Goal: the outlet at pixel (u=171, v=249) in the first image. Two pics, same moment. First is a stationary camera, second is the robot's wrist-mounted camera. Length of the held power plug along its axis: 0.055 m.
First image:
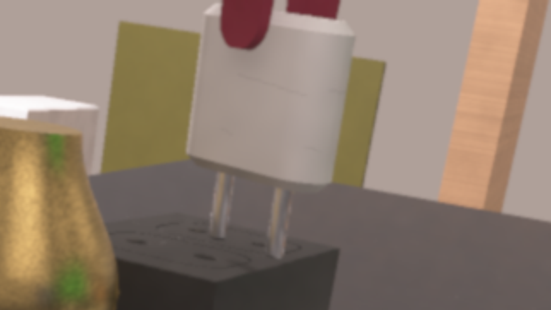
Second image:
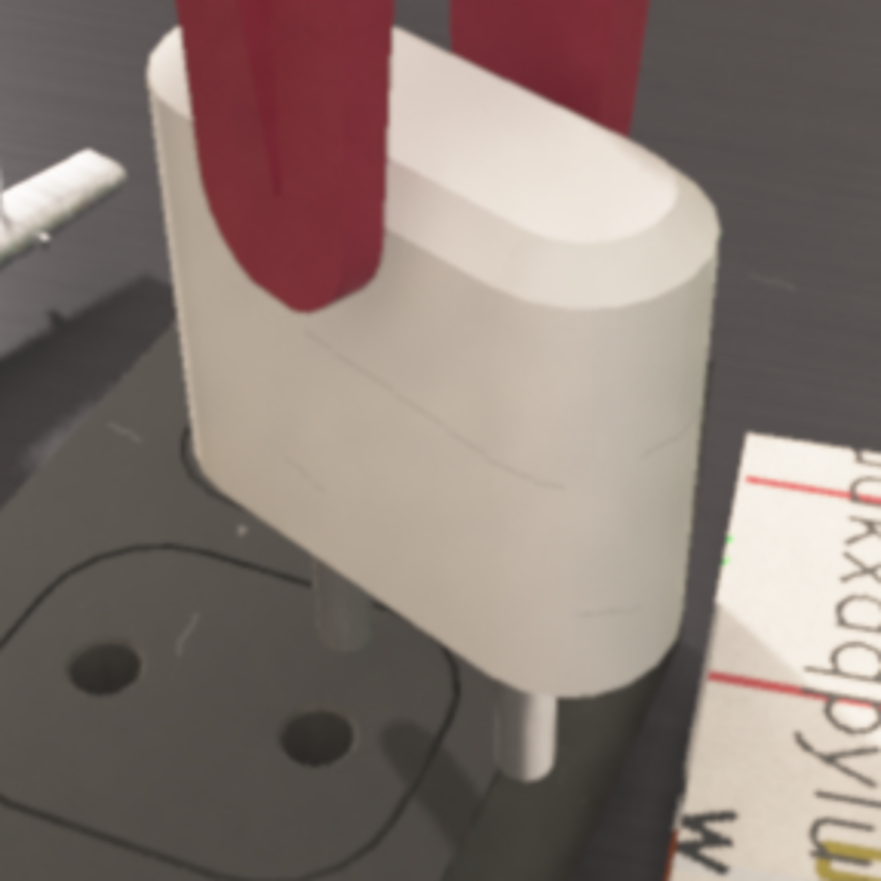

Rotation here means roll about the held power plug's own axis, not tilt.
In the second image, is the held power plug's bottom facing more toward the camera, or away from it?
Away
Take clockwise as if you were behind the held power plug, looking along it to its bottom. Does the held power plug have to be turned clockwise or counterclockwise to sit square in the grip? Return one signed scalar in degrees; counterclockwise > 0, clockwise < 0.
-6
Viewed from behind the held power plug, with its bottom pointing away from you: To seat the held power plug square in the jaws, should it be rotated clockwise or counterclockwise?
Clockwise
